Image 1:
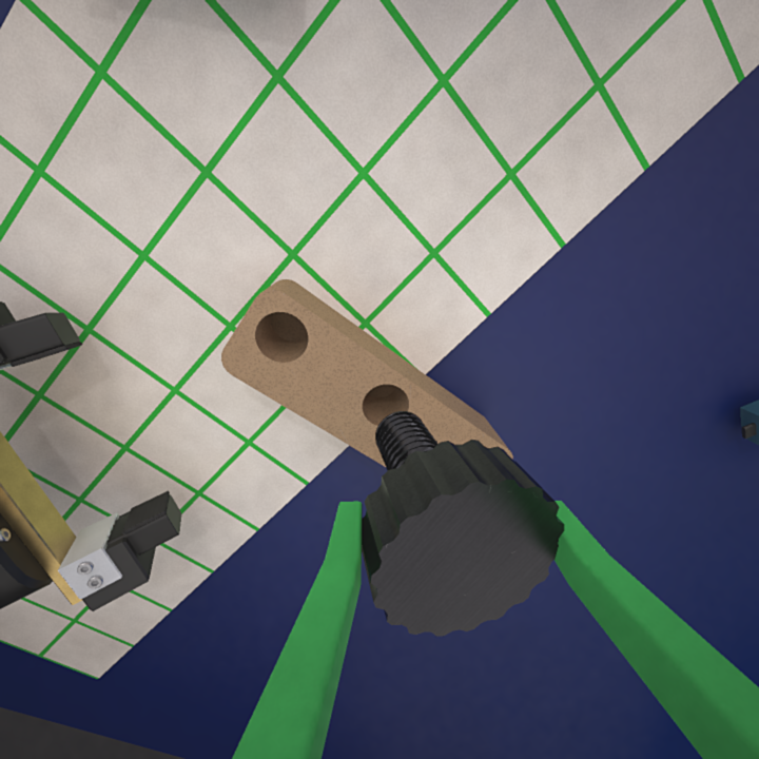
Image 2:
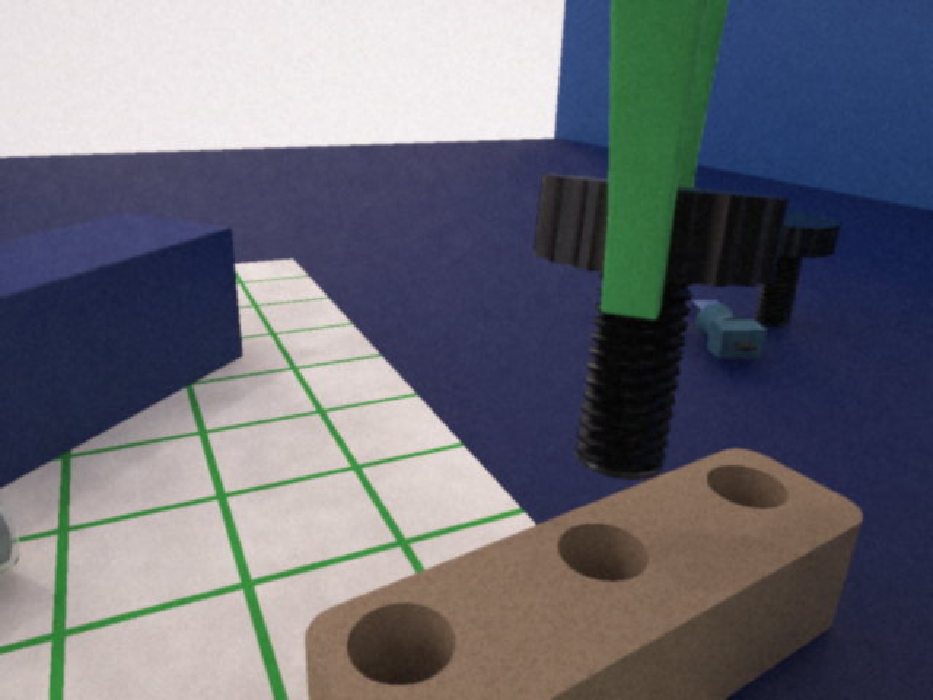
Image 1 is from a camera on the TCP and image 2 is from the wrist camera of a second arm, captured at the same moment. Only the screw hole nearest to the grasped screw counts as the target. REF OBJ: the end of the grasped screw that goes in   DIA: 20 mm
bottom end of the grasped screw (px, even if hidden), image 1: (399, 432)
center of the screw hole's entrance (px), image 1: (385, 405)
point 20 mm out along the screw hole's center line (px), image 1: (391, 429)
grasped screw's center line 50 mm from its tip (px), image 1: (454, 532)
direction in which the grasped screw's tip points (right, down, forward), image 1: [-0.22, -0.38, 0.90]
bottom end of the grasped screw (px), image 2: (618, 461)
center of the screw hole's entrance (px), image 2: (602, 550)
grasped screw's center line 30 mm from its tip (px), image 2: (638, 330)
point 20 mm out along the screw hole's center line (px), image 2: (612, 476)
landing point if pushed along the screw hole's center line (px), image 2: (607, 544)
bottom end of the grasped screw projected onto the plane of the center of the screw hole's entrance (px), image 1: (392, 406)
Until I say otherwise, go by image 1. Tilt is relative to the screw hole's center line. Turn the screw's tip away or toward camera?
away
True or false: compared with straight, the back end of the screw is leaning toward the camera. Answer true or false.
false
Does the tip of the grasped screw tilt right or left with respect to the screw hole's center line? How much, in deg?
left, 8°
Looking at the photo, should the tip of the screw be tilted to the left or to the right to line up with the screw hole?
To the right.
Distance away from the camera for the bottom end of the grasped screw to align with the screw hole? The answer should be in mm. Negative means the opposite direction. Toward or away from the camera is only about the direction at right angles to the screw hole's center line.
-1.2
